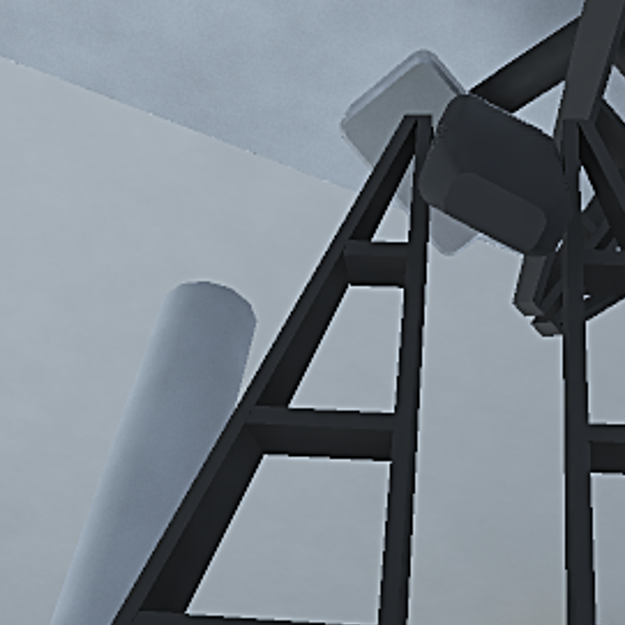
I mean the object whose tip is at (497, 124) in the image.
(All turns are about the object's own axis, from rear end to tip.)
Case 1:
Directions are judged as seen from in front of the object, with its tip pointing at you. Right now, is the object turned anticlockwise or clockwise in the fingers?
Anticlockwise
